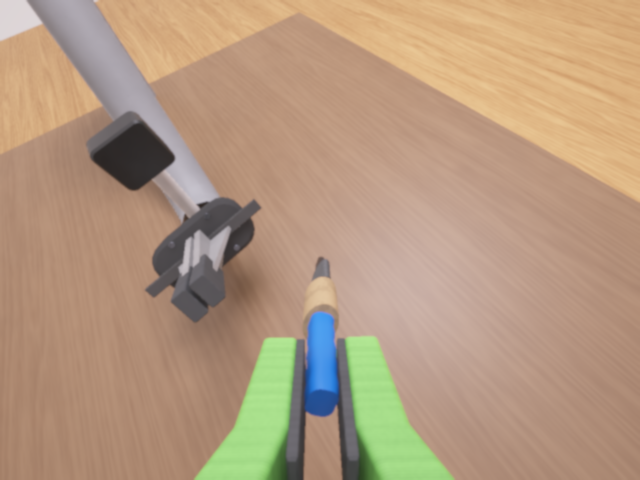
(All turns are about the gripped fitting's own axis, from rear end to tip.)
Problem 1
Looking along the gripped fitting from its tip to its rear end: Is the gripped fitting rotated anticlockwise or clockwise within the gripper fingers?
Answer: anticlockwise

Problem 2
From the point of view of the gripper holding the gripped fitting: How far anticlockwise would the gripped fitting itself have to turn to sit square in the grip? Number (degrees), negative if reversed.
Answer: 17.3

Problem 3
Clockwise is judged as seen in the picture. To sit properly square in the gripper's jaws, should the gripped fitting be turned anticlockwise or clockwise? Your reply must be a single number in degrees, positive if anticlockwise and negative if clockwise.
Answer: 17.3
